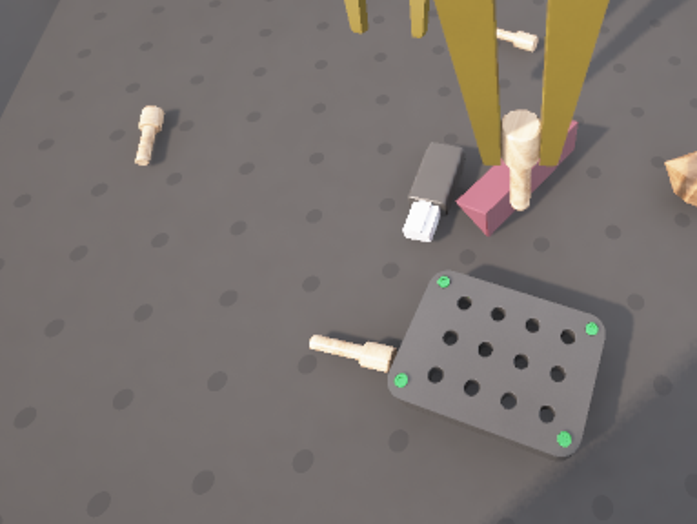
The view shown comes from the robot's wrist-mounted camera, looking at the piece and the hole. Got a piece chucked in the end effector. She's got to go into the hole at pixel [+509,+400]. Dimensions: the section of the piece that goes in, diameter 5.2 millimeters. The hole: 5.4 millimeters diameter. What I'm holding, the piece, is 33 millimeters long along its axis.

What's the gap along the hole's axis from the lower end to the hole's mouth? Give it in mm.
Unclear when looking along the axis: about 56 to 76 mm. A look from the side would settle it.
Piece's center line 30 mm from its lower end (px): (520, 131)

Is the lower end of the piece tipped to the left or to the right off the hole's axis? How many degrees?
0 degrees
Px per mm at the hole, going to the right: 2.9
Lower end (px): (520, 202)

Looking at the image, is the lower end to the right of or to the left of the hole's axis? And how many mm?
Right, 4.8 mm
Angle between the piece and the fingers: 0 degrees
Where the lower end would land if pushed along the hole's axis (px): (519, 295)

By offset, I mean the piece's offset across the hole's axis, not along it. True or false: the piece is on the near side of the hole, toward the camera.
False

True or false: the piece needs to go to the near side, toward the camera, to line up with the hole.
True
